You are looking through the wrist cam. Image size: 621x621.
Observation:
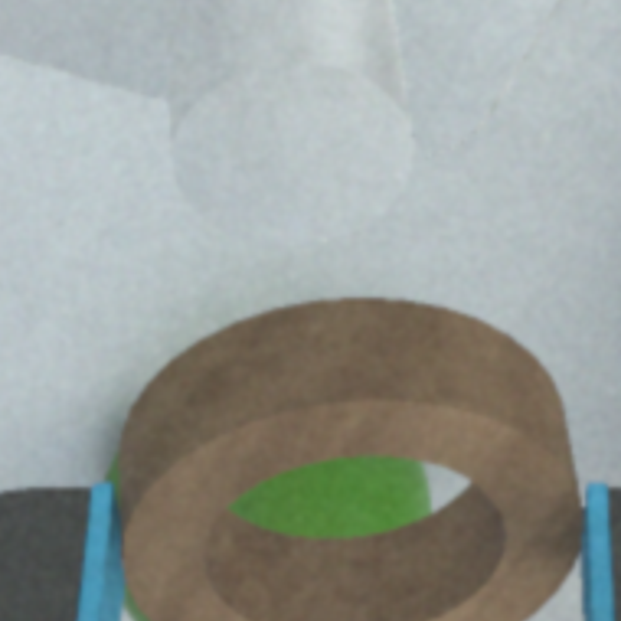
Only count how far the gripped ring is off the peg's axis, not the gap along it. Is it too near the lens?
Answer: No
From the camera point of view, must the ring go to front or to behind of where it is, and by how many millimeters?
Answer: To front, 0.7 mm
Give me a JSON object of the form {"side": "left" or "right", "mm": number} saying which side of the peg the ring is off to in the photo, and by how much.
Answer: {"side": "right", "mm": 1.0}
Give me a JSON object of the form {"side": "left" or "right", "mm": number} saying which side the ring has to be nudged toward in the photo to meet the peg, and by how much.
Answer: {"side": "left", "mm": 1.0}
